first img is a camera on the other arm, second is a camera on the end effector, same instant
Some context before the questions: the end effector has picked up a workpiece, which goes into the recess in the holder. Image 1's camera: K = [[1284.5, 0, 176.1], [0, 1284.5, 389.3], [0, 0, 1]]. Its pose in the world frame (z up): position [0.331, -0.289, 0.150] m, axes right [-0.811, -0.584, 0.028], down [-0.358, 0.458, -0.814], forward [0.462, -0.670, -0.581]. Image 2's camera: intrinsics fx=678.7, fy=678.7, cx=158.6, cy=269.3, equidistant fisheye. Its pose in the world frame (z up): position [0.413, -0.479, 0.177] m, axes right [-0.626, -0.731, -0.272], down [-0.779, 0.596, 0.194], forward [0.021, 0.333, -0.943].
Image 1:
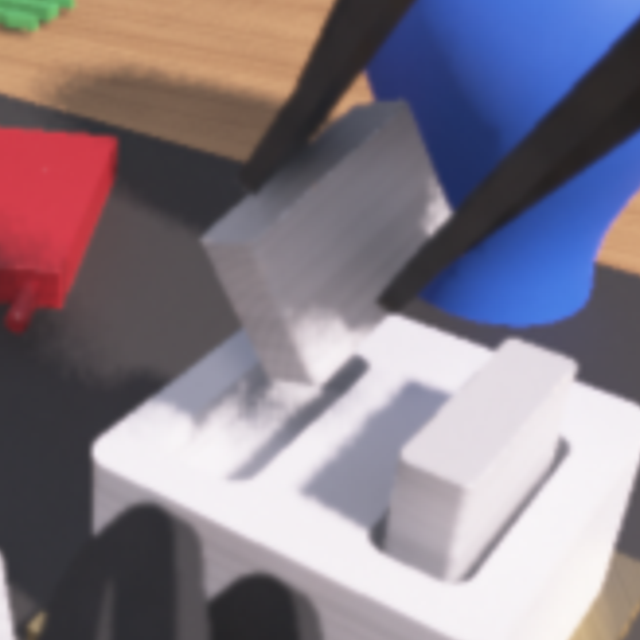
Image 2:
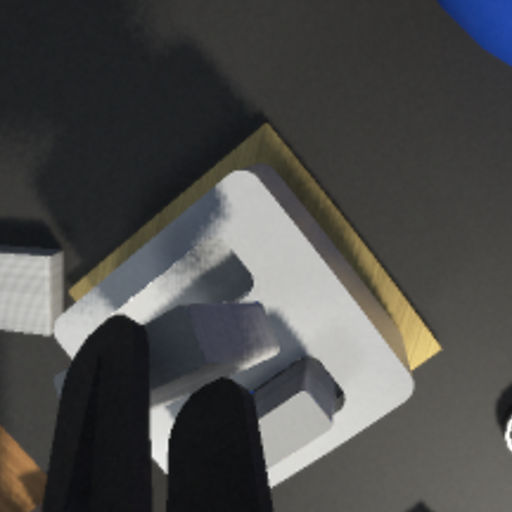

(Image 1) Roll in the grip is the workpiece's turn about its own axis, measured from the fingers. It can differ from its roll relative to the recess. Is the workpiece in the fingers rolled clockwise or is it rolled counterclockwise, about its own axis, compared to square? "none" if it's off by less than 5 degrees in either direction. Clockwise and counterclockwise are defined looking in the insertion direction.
clockwise
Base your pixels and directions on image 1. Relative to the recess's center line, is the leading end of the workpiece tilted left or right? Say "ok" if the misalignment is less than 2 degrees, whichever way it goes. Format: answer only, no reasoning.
right
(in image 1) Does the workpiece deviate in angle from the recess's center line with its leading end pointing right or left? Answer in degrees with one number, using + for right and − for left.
27
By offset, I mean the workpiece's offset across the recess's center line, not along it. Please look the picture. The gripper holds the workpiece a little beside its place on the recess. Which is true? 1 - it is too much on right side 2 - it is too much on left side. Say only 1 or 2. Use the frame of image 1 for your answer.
1
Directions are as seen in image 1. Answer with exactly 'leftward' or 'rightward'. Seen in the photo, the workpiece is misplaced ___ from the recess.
rightward
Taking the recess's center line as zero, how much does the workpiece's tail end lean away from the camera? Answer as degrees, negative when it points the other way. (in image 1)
0
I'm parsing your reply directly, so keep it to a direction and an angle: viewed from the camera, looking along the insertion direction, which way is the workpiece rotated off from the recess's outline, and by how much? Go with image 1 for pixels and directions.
clockwise 9°
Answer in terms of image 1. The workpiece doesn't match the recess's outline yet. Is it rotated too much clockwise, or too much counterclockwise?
It's rotated too much clockwise.
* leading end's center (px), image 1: (366, 308)
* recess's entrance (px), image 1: (272, 402)
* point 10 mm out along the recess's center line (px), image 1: (277, 347)
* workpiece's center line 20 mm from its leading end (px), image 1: (314, 187)
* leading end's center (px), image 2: (201, 360)
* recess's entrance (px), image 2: (170, 310)
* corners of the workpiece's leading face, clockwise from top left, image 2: (133, 366), (261, 298), (282, 352), (149, 413)
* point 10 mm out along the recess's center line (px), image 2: (158, 323)
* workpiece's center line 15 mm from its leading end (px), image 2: (151, 367)
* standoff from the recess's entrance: 18.0 mm
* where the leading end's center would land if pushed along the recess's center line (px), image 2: (219, 333)
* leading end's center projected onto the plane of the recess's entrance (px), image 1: (352, 411)
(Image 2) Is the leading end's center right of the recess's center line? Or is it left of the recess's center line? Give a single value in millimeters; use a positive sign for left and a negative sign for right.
-11.1
